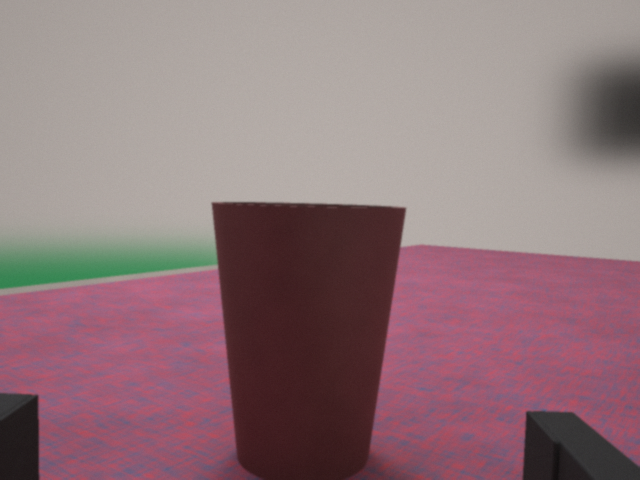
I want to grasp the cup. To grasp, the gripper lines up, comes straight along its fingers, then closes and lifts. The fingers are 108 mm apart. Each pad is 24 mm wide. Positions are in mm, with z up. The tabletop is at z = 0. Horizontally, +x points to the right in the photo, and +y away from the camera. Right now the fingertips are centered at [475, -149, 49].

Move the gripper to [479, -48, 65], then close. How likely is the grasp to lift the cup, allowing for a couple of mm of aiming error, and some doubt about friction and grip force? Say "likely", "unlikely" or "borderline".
likely
